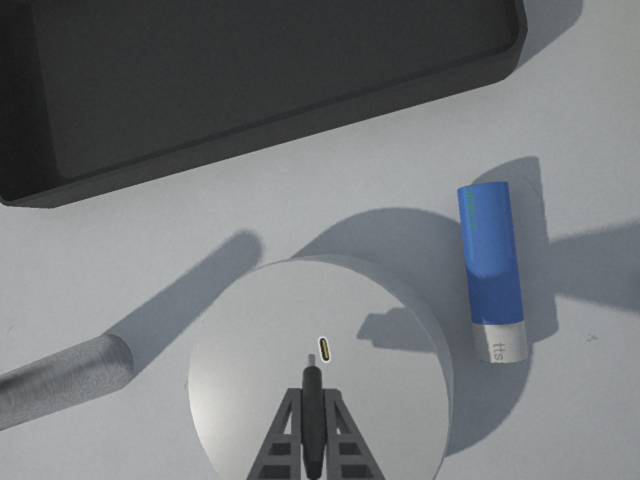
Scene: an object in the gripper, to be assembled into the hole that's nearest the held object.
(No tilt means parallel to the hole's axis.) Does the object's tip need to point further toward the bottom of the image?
Yes
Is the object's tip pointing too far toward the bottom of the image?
No
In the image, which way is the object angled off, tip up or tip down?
Tip up
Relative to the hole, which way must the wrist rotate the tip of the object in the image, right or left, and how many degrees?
Right, 18 degrees
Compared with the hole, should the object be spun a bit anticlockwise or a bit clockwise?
anticlockwise
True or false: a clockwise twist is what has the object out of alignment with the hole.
True
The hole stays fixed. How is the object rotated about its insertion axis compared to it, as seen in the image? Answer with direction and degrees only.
clockwise 19 degrees
